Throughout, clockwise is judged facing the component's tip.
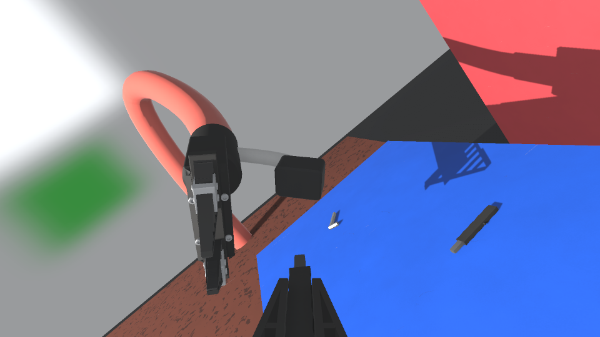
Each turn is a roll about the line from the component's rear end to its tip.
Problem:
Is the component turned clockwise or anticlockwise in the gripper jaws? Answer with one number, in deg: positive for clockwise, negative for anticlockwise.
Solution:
6.8
